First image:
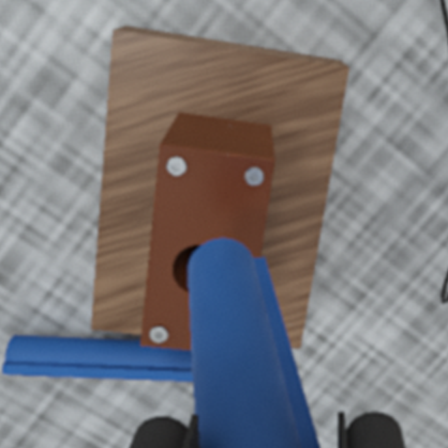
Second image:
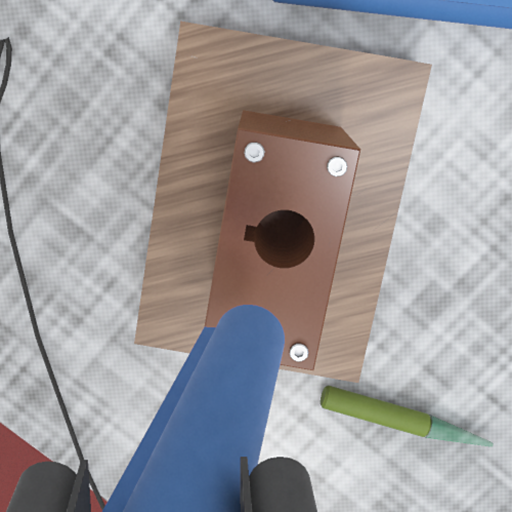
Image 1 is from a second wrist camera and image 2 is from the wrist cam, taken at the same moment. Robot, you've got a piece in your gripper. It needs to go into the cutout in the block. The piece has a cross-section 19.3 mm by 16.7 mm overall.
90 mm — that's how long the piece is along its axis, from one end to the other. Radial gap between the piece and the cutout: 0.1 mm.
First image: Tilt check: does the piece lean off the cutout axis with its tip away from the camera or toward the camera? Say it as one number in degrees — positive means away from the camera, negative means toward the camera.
-1
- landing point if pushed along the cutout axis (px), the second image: [252, 290]
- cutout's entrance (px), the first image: [200, 270]
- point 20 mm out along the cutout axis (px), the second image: [286, 260]
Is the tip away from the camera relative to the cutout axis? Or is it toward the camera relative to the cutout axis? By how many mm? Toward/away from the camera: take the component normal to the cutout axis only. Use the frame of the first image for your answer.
toward, 16.5 mm
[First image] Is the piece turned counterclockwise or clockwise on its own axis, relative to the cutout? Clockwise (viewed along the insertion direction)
counterclockwise
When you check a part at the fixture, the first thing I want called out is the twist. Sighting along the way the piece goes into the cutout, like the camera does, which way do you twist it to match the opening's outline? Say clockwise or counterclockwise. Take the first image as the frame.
clockwise
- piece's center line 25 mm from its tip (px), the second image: [234, 380]
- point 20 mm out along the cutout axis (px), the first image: [194, 299]
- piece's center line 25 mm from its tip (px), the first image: [229, 318]
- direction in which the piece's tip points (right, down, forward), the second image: [0.16, -0.19, 0.97]
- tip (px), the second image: [250, 337]
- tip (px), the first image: [221, 267]
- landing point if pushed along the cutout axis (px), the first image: [226, 222]
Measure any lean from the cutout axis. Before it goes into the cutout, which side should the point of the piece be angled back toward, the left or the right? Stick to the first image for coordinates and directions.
It should be angled back toward the right.
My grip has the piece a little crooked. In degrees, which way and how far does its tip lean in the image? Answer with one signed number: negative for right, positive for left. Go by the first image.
7°
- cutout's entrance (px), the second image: [284, 239]
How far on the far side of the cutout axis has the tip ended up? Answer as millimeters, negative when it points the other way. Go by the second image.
14.7
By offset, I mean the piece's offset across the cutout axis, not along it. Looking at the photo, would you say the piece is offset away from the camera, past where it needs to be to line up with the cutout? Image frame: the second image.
Yes
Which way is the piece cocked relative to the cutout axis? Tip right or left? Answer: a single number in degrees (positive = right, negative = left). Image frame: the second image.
6
